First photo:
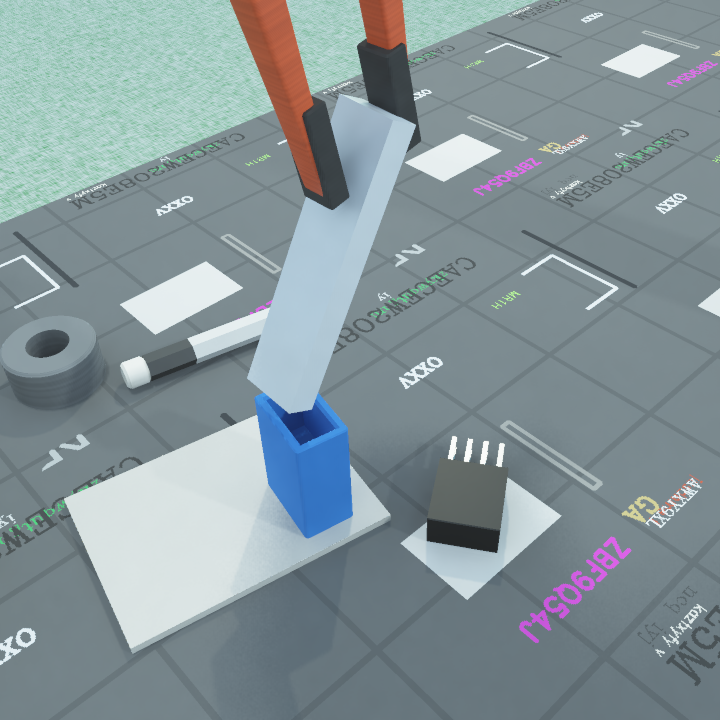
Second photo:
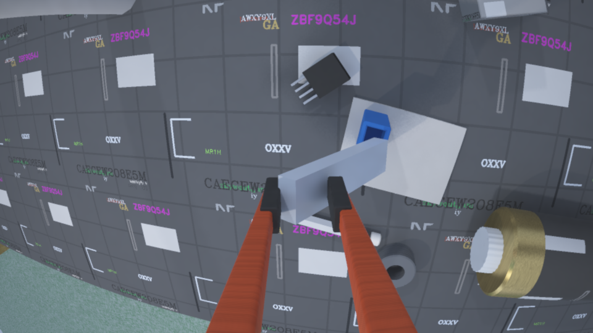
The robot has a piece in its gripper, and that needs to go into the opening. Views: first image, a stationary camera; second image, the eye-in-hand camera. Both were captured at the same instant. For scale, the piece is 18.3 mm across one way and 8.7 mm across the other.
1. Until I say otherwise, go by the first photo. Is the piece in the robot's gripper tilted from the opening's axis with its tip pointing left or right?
Left
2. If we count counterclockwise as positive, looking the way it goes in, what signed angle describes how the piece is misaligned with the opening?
11.9°
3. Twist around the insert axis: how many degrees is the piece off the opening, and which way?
11.9°, counterclockwise
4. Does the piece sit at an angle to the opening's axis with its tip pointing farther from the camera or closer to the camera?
Closer
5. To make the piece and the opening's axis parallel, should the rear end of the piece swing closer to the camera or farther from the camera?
Closer
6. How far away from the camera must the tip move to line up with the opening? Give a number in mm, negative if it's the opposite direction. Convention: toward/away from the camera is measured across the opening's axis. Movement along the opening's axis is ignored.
1
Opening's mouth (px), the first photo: (300,412)
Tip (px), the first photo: (279,393)
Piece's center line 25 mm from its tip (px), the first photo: (307,313)
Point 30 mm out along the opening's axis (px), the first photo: (290,330)
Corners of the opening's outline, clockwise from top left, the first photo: (265,398), (299,383), (335,426), (300,443)
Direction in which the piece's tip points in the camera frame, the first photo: [-0.33, 0.86, 0.39]
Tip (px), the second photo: (379,154)
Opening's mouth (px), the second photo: (372,145)
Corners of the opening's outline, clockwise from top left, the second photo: (367,126), (385,131), (376,163), (358,159)
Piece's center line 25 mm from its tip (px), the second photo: (358,165)
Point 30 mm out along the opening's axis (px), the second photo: (372,162)
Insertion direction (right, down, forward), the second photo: [0.22, -0.34, 0.91]
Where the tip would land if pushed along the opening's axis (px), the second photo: (379,149)
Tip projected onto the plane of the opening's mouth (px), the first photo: (282,416)
